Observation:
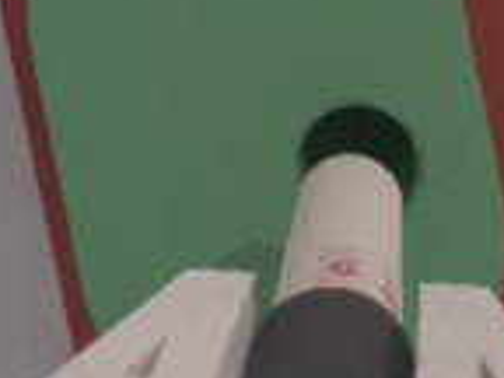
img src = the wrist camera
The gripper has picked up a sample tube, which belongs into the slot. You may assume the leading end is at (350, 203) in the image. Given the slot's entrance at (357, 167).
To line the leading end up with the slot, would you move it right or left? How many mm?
right, 0.4 mm

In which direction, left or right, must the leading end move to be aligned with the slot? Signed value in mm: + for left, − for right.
-0.4

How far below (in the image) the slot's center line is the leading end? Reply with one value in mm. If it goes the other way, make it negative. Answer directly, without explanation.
0.9

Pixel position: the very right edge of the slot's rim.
(418, 167)

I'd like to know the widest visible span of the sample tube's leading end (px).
94 px

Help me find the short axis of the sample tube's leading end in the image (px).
93 px

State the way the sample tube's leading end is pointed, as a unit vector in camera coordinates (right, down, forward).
[0.02, -0.02, 1.00]

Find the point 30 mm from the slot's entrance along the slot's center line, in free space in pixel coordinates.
(345, 276)

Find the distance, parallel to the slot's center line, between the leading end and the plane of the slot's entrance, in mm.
Can't tell exactly from nearly end-on: roughly 0 to 16 mm. A look from the side would settle it.

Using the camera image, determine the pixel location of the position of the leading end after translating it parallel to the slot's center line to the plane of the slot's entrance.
(353, 177)
